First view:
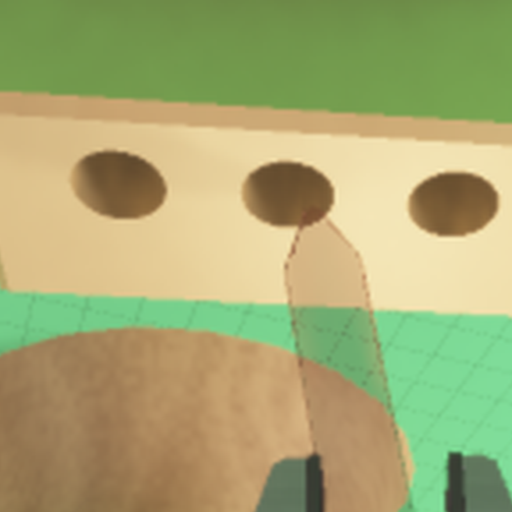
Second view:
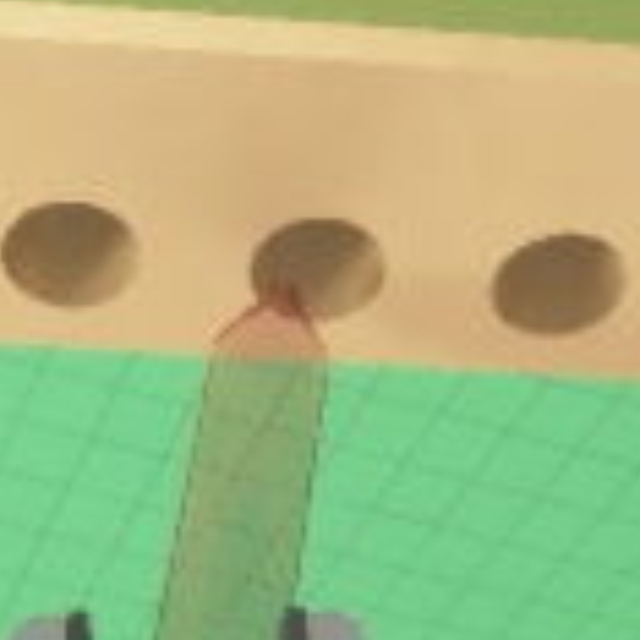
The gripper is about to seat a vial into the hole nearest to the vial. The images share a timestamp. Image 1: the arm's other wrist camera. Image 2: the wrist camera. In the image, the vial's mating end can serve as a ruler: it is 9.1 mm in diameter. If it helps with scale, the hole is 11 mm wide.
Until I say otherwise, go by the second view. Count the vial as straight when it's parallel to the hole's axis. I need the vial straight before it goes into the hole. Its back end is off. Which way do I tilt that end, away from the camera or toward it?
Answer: Away from the camera.
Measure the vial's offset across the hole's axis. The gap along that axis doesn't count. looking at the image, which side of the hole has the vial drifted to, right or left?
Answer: left
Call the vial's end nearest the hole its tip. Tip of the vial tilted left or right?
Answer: Right
